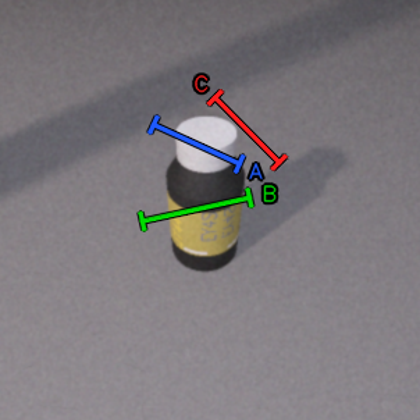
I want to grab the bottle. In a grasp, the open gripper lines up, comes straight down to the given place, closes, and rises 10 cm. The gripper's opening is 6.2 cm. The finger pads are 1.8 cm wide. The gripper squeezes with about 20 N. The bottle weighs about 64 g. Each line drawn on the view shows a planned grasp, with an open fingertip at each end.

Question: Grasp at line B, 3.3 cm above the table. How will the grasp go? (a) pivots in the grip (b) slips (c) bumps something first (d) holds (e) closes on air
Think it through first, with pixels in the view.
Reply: Open fingertips: (142, 221) and (249, 197)
Way in: clear.
The fingers overlap it by 4.8 cm from their tips.
Width at the pads: 4.0 cm
Once gripped, the pads press on it head-on.
Weight: about 64 g
Center of mass: (205, 202), 0.1 cm horizontally from the middle of where it's gripped
The pads can hold that.
Answer: d
